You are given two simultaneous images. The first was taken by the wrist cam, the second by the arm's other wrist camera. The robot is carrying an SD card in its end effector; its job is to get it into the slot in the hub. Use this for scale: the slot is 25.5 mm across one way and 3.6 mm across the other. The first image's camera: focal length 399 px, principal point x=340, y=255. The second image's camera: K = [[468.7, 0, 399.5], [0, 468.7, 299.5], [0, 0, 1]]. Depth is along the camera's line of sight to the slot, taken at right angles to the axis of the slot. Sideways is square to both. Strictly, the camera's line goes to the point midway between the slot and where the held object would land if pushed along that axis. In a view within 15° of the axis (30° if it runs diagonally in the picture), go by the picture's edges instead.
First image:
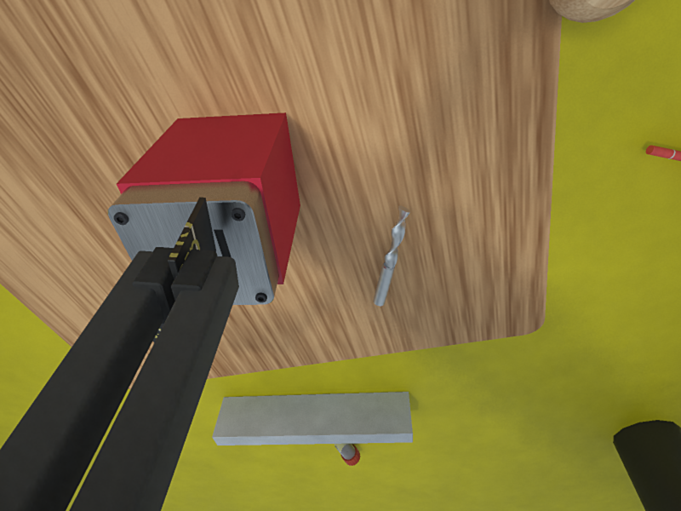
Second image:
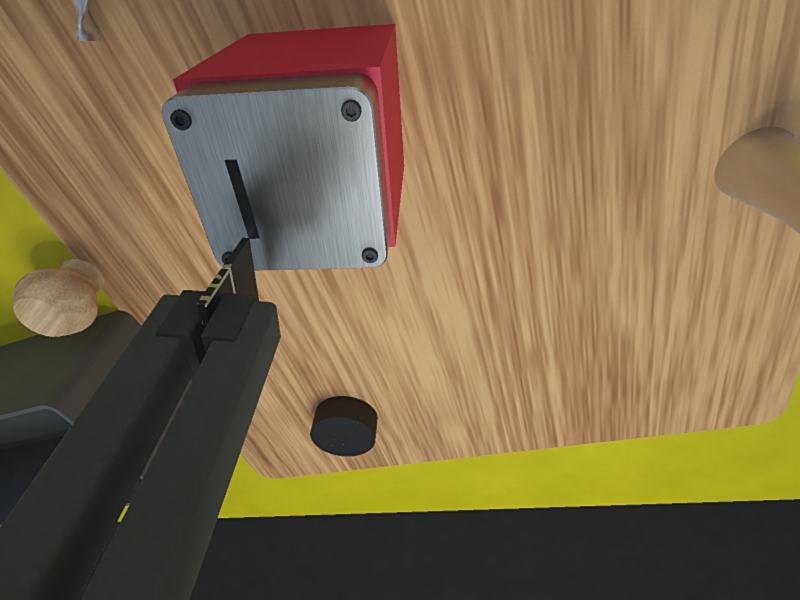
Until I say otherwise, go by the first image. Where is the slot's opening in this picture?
x=226, y=255
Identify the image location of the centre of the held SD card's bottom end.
x=208, y=225
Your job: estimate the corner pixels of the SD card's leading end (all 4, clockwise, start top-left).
x=199, y=196, x=205, y=197, x=216, y=250, x=211, y=250
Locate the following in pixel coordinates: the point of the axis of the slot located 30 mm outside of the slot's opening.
x=203, y=310
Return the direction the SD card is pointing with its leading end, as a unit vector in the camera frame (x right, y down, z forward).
[0.02, -0.66, 0.75]
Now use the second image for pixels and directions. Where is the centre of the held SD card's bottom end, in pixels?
x=251, y=271
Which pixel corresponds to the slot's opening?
x=243, y=201
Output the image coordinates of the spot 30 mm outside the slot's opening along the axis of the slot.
x=204, y=258
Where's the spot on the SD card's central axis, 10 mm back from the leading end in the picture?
x=240, y=290
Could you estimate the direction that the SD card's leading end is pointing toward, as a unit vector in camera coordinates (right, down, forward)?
[0.07, -0.60, 0.80]
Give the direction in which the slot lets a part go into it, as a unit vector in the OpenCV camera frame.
[0.05, -0.63, 0.78]
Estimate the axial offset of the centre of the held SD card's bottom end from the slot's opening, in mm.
7
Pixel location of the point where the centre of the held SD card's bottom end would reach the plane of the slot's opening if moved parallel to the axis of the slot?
x=258, y=258
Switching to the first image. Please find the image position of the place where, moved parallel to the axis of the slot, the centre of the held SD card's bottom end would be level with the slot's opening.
x=214, y=213
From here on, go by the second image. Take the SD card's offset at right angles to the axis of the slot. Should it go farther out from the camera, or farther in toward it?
Farther in toward the camera, 16 mm.
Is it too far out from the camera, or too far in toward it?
Too far out from the camera, 16 mm.
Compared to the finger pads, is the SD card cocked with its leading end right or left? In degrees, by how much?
2 deg right
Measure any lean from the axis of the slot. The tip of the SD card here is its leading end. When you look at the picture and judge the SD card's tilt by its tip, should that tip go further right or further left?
The tip should go further left.
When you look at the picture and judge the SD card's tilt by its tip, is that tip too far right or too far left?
The tip is too far right.
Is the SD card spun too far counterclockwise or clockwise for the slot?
Clockwise
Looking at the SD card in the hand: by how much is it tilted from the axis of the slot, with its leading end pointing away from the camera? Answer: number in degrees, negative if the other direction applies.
1
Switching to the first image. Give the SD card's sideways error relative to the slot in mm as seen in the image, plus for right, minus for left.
-10 mm
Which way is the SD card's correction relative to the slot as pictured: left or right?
Right
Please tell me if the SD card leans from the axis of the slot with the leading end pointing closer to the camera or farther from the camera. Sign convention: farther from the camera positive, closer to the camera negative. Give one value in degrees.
-1
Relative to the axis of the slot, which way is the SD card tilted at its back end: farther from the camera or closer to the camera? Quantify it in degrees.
1 deg farther
